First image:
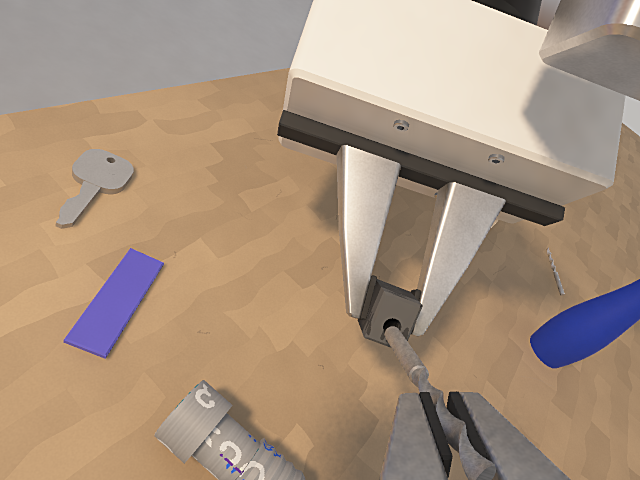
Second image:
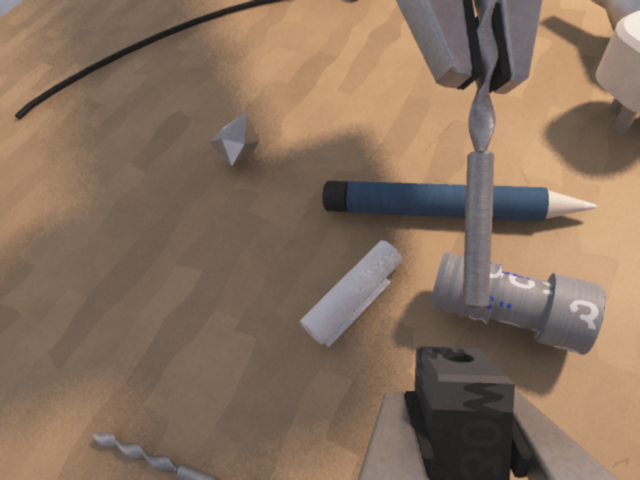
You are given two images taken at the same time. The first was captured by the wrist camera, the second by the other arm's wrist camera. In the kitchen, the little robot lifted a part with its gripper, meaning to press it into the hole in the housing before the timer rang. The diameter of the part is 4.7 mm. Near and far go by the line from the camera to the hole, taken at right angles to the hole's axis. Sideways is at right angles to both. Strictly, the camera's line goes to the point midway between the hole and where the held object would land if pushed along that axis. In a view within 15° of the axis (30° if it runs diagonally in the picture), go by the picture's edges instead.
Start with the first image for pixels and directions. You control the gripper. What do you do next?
Shift the part 1.0 mm right and 2.6 mm away from the camera. Then guide it straight in.
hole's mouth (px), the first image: (392, 327)
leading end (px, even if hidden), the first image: (392, 333)
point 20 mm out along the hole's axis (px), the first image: (406, 351)
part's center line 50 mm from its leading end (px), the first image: (452, 427)
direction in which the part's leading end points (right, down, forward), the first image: [-0.06, -0.13, 0.99]
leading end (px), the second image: (475, 305)
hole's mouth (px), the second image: (458, 357)
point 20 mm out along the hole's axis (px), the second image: (462, 254)
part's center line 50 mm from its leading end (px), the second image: (484, 30)
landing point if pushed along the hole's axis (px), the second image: (473, 359)
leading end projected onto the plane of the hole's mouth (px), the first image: (385, 322)

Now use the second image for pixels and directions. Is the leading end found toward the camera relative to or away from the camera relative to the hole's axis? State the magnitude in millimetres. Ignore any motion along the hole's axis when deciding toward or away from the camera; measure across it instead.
0.0 mm
